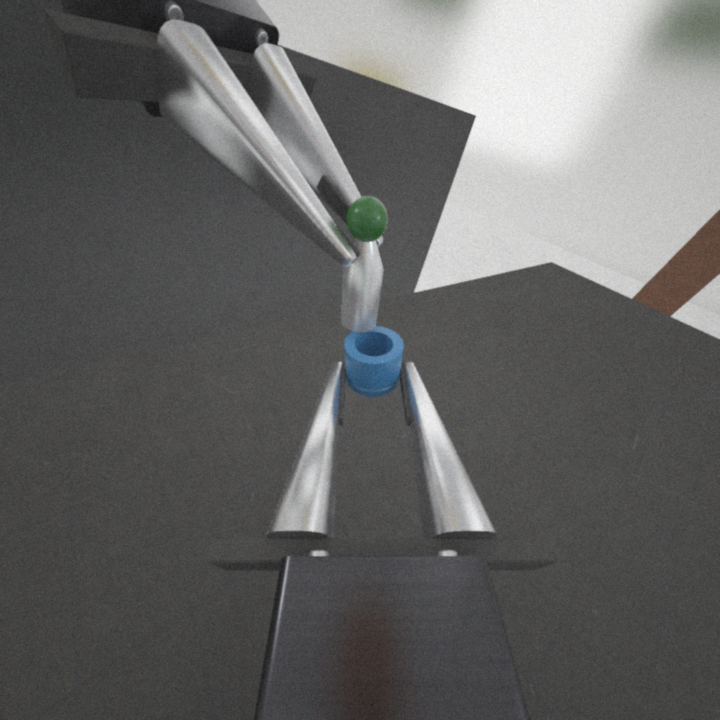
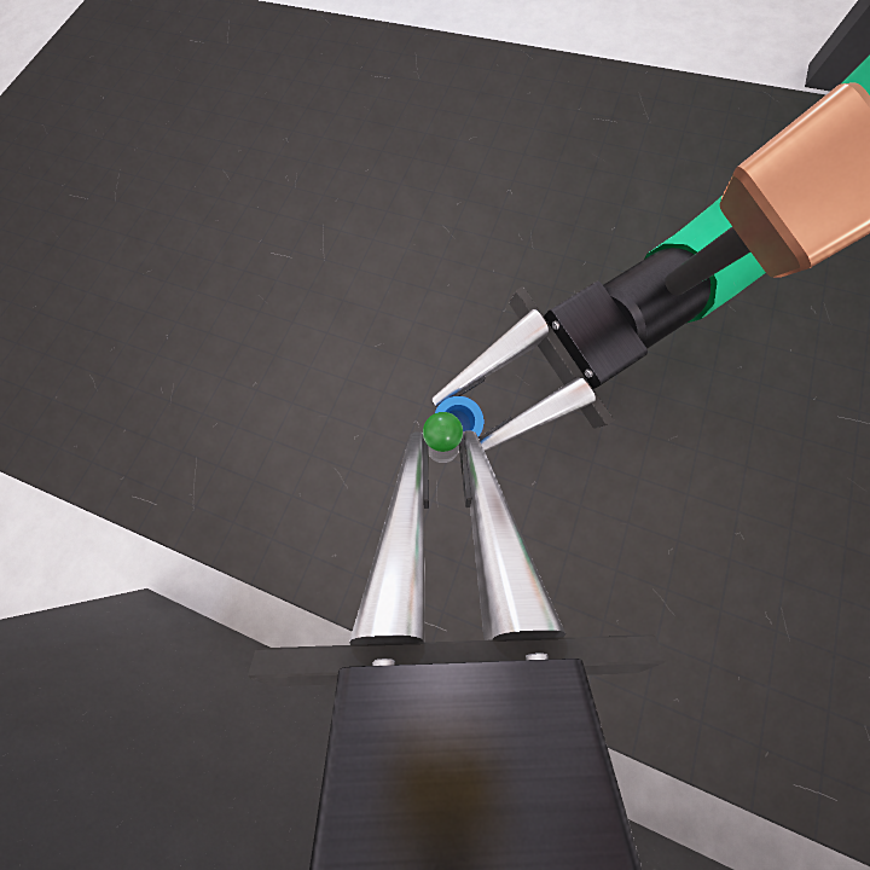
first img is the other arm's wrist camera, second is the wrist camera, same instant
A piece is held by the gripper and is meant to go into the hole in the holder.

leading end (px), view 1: [358, 323]
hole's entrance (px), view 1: [373, 343]
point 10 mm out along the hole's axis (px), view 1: [374, 325]
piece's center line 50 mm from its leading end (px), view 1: [367, 209]
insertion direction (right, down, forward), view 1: [0.00, 0.71, 0.70]
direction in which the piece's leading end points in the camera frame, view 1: [-0.08, 0.74, 0.67]
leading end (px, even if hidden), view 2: [442, 446]
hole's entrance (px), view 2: [458, 420]
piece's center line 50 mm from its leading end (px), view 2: [442, 430]
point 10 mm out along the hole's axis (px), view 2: [461, 417]
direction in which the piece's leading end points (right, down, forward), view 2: [0.02, 0.13, 0.99]
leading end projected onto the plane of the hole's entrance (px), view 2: [442, 446]
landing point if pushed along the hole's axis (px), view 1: [358, 324]

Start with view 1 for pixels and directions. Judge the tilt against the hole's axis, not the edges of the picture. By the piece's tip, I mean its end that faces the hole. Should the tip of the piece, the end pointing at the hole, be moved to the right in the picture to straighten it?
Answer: Yes

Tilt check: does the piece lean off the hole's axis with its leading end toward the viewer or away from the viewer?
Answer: toward

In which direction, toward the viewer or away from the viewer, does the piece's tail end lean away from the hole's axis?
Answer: away

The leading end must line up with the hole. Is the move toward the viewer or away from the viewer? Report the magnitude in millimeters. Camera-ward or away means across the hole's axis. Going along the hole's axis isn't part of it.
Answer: toward, 14.9 mm

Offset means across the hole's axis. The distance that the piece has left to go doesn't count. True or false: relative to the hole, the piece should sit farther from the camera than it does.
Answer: False

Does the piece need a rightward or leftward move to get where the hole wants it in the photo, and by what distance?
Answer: Rightward, 7.4 mm

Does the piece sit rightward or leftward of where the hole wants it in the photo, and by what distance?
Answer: Leftward, 7.4 mm

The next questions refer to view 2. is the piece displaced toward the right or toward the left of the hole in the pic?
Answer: toward the left
